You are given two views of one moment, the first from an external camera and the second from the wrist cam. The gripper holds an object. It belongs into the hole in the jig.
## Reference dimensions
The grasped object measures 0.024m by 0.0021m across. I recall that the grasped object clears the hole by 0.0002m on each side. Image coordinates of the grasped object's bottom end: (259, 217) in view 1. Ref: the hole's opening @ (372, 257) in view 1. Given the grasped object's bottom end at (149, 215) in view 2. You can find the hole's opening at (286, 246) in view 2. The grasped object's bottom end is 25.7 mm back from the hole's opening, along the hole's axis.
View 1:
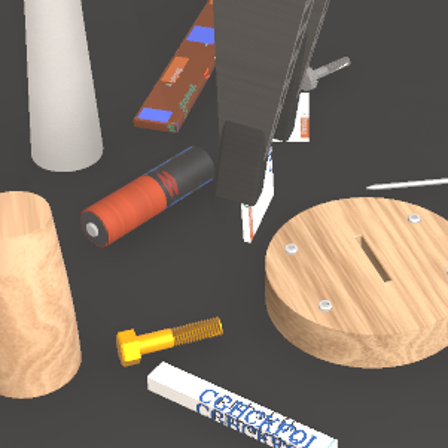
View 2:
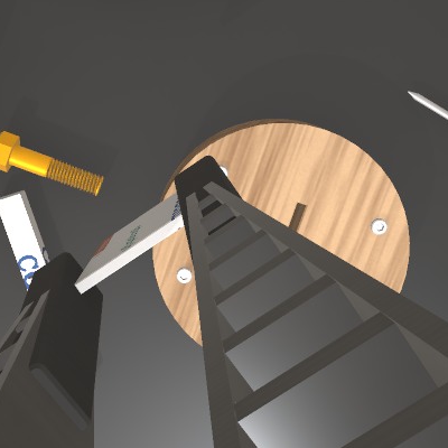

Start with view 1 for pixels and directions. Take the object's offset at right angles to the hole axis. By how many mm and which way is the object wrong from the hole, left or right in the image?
36 mm left
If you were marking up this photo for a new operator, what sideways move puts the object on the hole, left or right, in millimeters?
Right, 36 mm
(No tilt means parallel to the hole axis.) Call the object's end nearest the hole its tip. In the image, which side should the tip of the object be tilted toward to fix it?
Left
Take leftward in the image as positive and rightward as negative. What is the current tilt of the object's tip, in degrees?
-2.8°
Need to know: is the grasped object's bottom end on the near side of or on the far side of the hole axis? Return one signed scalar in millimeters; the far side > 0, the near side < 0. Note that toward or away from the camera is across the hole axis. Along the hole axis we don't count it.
-13
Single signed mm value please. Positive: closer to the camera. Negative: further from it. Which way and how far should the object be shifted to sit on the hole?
-13
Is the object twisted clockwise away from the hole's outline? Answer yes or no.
Yes
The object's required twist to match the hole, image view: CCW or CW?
CCW
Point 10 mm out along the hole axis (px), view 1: (374, 233)
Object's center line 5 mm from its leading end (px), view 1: (258, 204)
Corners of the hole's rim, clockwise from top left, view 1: (354, 236), (361, 234), (391, 279), (384, 281)
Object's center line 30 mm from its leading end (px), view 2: (133, 250)
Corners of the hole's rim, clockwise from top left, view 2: (297, 202), (306, 205), (275, 289), (266, 286)
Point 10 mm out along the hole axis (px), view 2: (292, 257)
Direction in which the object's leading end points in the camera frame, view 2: [0.07, -0.10, 0.99]
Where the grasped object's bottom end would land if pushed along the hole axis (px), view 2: (153, 193)
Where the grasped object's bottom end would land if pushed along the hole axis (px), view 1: (259, 281)
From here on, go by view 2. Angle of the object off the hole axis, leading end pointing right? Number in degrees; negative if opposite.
2.5
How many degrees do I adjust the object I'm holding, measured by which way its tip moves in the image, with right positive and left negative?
-2.5°
